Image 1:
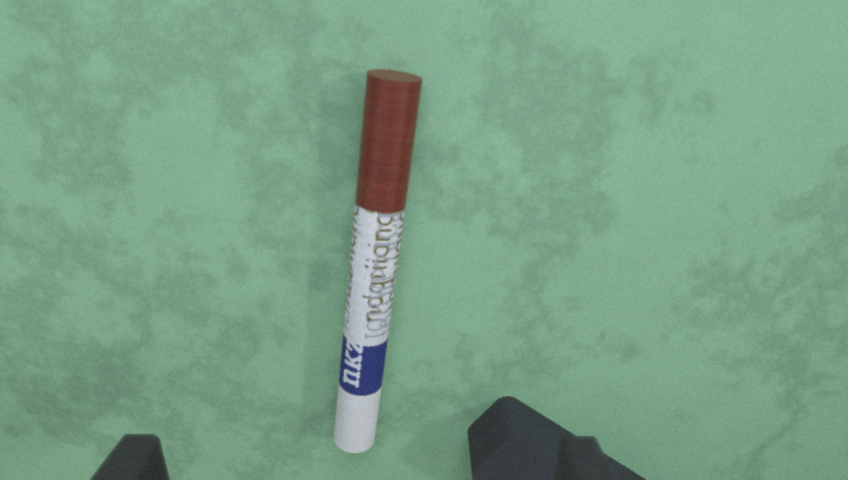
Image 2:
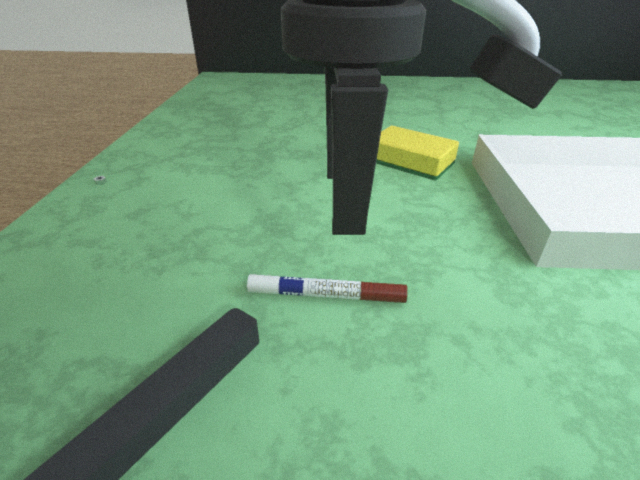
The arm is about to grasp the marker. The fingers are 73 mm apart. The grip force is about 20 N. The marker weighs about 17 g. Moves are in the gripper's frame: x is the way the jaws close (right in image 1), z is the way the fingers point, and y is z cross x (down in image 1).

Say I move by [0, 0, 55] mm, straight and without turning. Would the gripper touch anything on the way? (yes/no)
no

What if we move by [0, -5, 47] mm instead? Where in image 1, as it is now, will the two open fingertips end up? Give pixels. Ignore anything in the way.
[235, 316] and [518, 317]

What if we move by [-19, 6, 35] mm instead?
[150, 380] and [445, 382]
